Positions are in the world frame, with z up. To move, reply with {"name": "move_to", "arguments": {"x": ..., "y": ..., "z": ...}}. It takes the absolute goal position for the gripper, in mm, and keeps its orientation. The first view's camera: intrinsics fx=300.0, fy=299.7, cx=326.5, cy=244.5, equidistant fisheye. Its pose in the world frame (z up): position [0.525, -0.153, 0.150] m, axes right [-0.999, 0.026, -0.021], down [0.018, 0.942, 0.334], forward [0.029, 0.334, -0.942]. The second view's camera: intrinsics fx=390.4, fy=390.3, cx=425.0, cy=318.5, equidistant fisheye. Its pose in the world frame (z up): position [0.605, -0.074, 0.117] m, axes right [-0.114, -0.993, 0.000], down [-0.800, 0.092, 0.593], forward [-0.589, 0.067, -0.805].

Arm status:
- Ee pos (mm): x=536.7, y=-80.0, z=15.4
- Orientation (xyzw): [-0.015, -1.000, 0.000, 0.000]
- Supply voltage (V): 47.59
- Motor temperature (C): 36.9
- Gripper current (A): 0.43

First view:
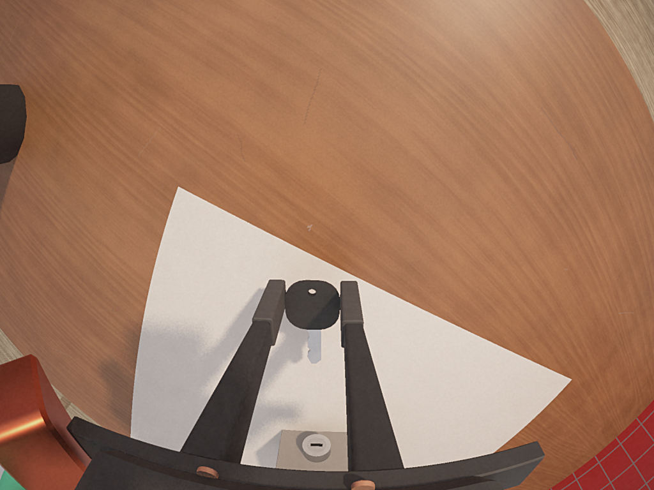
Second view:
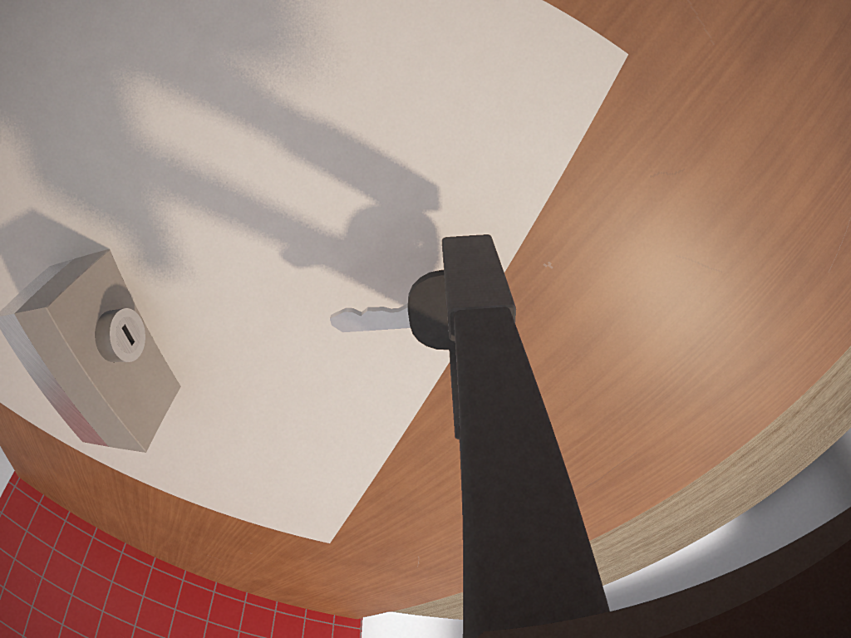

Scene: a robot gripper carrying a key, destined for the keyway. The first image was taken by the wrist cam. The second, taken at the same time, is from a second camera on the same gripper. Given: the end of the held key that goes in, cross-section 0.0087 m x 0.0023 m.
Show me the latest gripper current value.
0.43 A
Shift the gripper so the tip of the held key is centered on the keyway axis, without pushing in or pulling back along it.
{"name": "move_to", "arguments": {"x": 536.7, "y": -80.0, "z": 15.4}}
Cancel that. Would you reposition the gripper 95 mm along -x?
{"name": "move_to", "arguments": {"x": 441.7, "y": -80.0, "z": 15.4}}
